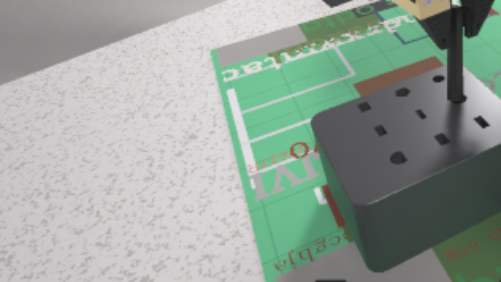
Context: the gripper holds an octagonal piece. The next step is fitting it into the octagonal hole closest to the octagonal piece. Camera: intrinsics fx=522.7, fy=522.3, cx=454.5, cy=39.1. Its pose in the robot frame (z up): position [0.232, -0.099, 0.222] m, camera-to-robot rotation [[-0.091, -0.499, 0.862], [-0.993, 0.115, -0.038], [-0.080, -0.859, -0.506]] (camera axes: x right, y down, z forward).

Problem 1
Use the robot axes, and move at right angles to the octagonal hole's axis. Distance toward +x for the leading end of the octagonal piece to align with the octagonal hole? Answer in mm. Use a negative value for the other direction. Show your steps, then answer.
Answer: Move to the right ≈ 1.9 mm, along [-0.04, -1.00, 0.00]
Move away from the viewer ≈ 2.3 mm, along [1.00, -0.04, 0.00]
x: 1.9 × -0.04 + 2.3 × 1.0 = 2.2 mm
Final answer: 2.2

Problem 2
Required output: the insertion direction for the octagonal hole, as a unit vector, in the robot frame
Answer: [0.00, 0.00, -1.00]

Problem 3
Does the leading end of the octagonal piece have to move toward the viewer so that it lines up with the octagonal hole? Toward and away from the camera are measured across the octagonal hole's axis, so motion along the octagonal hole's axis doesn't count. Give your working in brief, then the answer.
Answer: Tip at [455, 99], octagonal hole at [458, 98]
Gap along the axis ≈ 1.6 mm
Pushed straight in, it lands at [455, 101]
Its miss has a component of 2.5 px toward the viewer
Scale that way ≈ 1.1 px/mm
Offset = 2.5 / 1.1 = 2.3 mm
Final answer: No

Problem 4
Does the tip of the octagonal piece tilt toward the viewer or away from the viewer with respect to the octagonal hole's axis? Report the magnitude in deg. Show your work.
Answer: If it were straight, the octagonal piece would be seen about 53° from end-on
It's seen about 74° from end-on
Its tail end leans 74 - 53 = 21° away from the viewer, so its tip points toward the viewer
Final answer: Toward, 21°

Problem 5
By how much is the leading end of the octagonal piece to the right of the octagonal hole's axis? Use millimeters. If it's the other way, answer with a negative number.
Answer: -1.9

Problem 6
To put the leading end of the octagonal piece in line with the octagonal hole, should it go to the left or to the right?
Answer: Right

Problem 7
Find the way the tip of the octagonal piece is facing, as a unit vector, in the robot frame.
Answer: [-0.35, 0.10, -0.93]

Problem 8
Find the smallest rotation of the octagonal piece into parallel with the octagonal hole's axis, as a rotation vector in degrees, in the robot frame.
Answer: [-6, -20, 0]
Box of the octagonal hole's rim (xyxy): [450, 93, 467, 104]
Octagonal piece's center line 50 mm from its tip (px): [454, 8]
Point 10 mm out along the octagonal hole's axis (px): [457, 84]
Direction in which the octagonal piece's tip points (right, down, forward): [0.01, 0.99, 0.17]
